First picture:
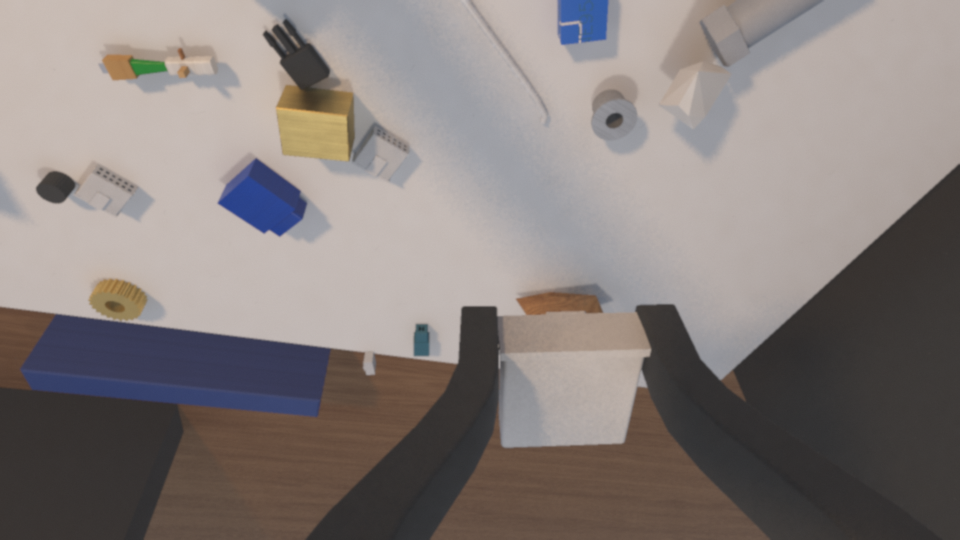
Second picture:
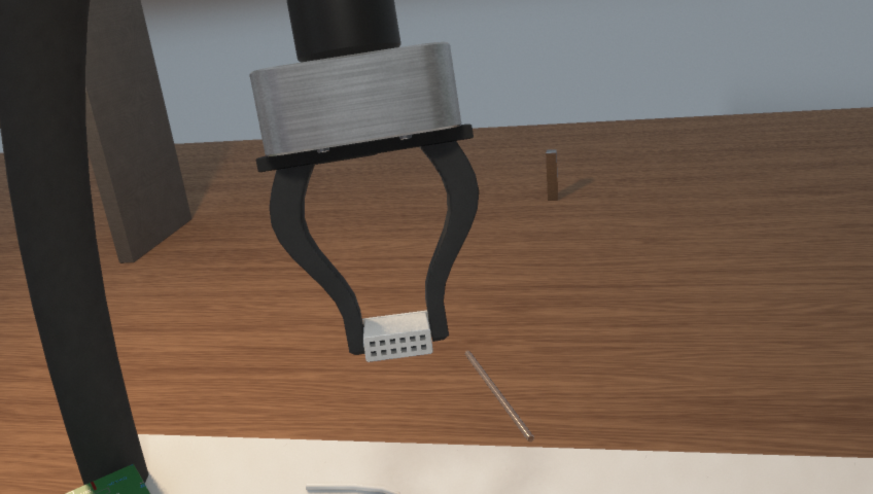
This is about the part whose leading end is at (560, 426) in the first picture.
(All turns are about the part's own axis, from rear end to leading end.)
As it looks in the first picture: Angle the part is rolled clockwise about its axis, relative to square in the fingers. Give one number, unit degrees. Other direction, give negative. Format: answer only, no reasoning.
-2

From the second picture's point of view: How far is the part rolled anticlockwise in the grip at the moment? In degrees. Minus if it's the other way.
-2

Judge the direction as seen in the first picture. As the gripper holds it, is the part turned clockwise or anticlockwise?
Anticlockwise
